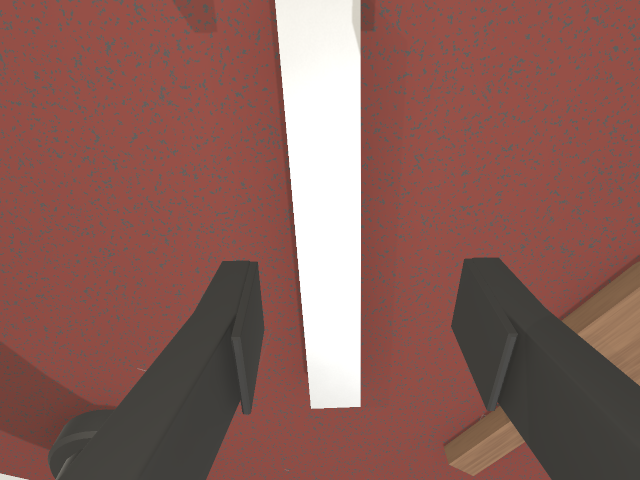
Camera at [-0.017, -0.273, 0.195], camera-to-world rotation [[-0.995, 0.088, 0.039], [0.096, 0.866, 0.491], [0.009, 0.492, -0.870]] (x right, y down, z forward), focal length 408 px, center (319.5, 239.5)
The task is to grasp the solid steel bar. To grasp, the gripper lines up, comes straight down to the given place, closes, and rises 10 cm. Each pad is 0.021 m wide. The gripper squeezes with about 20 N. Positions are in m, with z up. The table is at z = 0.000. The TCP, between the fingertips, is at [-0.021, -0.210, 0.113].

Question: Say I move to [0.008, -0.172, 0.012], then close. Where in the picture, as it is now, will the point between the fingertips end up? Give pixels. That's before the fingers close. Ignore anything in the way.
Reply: [287, 239]

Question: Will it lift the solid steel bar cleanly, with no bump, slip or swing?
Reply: No
